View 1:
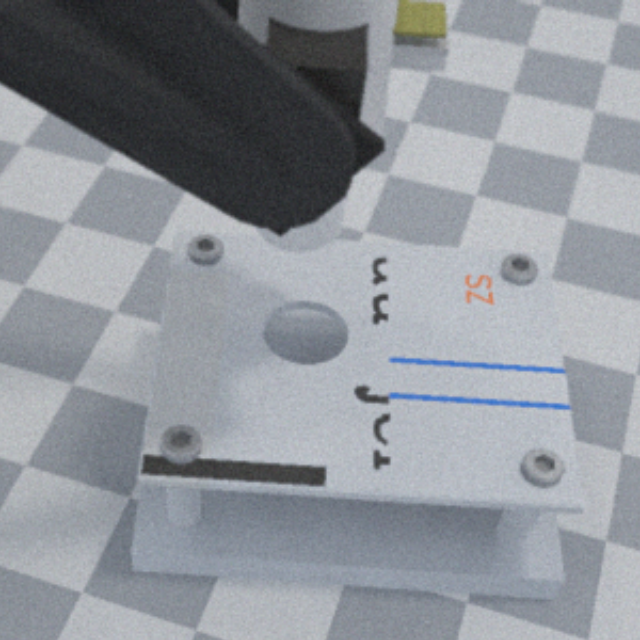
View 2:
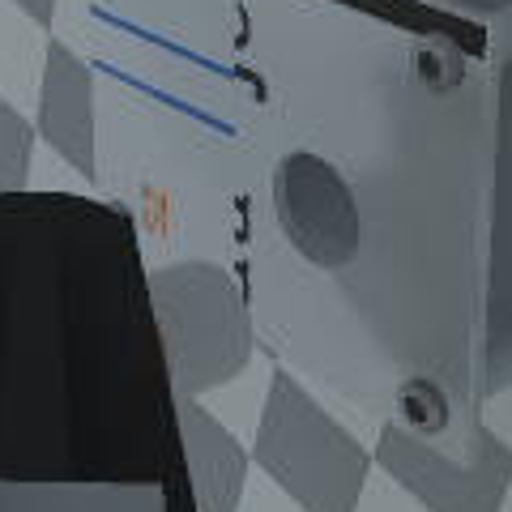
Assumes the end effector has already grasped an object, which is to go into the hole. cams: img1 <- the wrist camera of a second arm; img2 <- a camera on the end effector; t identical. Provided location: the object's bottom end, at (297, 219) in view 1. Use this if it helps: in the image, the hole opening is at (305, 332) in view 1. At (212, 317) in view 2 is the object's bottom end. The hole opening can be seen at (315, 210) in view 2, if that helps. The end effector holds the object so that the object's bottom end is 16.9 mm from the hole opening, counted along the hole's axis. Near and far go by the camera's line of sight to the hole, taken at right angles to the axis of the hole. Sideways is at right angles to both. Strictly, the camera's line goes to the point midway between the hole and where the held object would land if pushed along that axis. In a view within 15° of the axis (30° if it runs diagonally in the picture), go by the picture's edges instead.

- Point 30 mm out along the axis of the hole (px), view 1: (323, 166)
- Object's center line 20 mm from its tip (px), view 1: (309, 99)
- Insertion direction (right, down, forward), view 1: [-0.02, 0.55, 0.84]
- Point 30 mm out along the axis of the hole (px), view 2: (93, 310)
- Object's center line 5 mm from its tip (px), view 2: (174, 332)
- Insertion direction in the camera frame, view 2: [0.80, -0.25, 0.55]
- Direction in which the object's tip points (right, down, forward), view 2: [0.80, -0.18, 0.57]
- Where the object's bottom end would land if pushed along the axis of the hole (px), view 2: (331, 261)
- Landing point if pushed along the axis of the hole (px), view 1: (290, 306)
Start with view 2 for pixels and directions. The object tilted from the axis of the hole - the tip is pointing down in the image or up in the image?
Down
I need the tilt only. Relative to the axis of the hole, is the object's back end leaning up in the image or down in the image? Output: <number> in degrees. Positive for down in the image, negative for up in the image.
-4
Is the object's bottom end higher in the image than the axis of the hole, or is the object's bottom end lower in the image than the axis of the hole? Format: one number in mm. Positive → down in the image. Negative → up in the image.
6
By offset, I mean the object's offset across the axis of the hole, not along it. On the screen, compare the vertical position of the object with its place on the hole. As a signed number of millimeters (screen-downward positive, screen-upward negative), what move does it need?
-6 mm
